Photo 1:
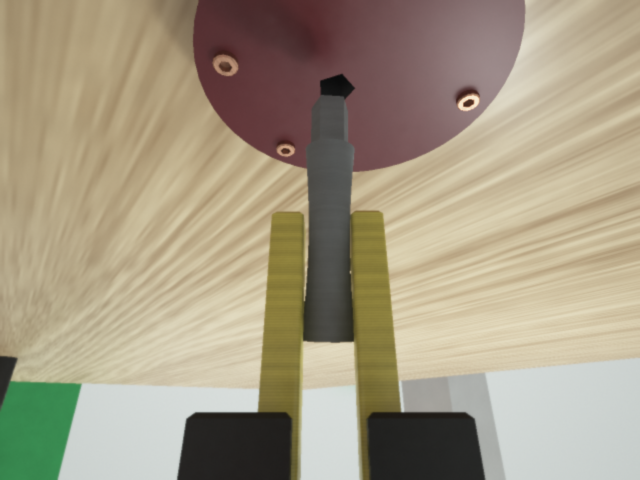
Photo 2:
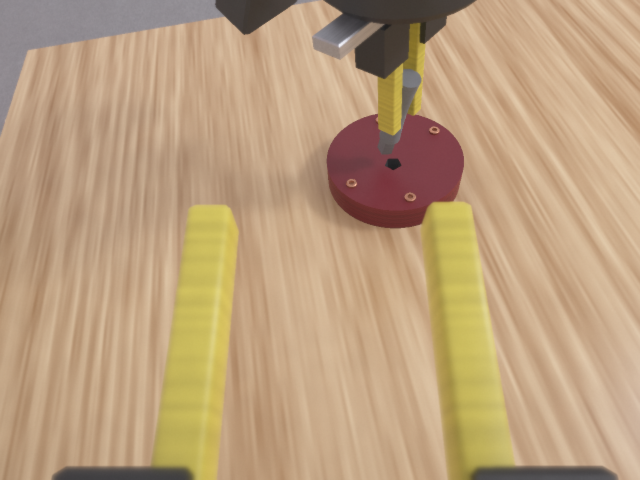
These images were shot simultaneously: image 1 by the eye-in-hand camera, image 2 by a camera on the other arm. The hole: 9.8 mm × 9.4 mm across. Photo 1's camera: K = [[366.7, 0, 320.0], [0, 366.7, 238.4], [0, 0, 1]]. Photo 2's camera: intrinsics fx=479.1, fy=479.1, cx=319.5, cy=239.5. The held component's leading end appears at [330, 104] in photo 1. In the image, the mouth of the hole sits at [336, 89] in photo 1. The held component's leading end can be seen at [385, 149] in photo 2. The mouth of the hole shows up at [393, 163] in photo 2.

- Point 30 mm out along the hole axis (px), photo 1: [339, 182]
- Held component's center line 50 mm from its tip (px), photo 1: [328, 313]
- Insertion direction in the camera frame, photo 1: [-0.01, -0.90, 0.43]
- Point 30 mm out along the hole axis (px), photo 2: [395, 124]
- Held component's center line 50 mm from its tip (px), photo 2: [406, 86]
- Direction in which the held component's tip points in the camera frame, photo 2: [-0.08, 0.42, 0.90]
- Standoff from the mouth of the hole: 10 mm
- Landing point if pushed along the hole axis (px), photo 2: [384, 162]
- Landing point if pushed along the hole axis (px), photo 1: [329, 74]

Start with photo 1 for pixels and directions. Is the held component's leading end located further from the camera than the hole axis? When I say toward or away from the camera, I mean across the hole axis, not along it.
No

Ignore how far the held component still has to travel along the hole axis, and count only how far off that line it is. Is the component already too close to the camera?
Yes

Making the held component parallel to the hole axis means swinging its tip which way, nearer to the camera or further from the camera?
Further

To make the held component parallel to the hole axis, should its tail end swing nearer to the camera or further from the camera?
Nearer

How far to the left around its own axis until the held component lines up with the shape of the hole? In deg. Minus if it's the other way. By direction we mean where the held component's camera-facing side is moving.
25

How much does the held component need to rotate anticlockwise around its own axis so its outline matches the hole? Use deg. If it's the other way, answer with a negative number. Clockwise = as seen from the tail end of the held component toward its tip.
25

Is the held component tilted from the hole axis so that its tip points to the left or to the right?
Right

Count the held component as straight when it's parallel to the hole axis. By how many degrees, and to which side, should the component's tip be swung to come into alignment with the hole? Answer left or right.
2 degrees, left

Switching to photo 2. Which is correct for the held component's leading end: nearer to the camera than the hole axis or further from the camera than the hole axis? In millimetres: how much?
Further, 1 mm
